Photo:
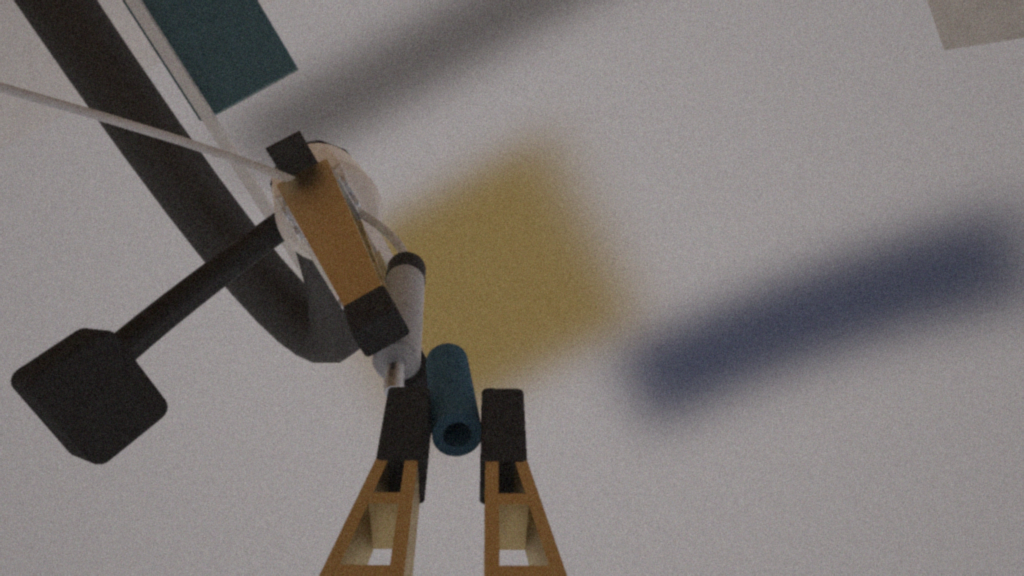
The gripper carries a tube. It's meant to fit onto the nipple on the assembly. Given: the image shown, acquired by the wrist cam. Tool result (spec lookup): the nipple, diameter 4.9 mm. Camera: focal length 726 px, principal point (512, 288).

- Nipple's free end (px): (393, 392)
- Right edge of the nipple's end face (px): (401, 393)
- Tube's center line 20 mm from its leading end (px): (453, 407)
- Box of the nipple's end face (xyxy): [384, 385, 401, 399]
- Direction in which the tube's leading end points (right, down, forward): [-0.15, -0.36, 0.92]
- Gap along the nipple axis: 2.6 mm
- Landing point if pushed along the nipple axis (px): (446, 355)
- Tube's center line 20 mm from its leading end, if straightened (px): (447, 413)
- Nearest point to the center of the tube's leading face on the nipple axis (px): (392, 399)
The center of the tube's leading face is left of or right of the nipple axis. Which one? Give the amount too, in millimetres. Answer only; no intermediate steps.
11.8 mm right
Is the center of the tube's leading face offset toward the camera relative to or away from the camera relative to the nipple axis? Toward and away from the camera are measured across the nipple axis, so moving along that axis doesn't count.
Toward
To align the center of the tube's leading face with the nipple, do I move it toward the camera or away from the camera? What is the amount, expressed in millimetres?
10.4 mm away
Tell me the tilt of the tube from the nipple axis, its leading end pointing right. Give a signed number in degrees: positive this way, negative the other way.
-3
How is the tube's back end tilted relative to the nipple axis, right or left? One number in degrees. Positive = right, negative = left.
+3
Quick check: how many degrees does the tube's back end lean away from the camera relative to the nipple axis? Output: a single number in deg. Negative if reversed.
-4
